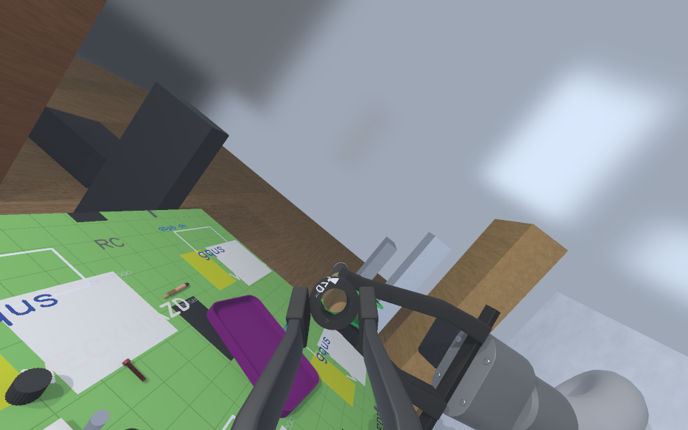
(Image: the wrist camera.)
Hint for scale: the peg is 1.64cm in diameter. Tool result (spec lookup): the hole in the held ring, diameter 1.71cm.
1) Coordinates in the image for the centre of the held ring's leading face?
(332, 300)

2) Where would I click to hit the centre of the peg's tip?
(336, 298)

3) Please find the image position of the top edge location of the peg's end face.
(336, 285)

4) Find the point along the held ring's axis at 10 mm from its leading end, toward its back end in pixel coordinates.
(334, 303)

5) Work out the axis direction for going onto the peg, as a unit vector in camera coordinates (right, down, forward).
[0.00, 0.10, 0.99]

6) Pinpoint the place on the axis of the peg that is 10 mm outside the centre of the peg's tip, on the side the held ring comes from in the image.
(335, 302)

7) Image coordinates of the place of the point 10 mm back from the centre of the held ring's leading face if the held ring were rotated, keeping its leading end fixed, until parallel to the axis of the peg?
(332, 304)

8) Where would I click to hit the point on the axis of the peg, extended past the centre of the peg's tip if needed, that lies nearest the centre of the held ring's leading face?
(335, 300)

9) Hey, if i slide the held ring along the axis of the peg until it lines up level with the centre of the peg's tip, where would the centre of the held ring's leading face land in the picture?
(333, 298)
